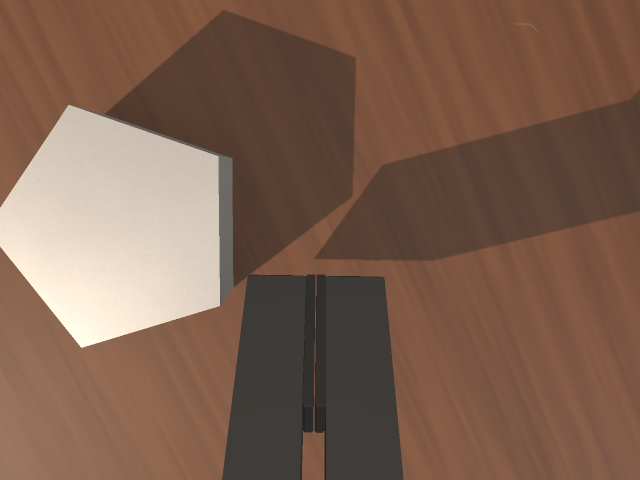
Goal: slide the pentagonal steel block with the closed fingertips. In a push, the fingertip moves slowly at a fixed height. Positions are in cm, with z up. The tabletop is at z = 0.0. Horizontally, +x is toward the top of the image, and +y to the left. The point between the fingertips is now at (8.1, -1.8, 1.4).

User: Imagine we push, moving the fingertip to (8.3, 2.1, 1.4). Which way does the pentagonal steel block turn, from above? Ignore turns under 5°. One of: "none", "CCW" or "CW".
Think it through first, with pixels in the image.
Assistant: The push goes from (315, 291) to (160, 281).
In the image, it goes mostly left.
The center of mass is at (130, 226). Projected to the push's height, it's at (123, 228).
The push's line passes below the center of mass.
Pushing left, below the center of mass, turns it clockwise.
Answer: CW

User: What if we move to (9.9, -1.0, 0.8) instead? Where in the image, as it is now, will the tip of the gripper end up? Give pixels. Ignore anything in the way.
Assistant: (285, 218)
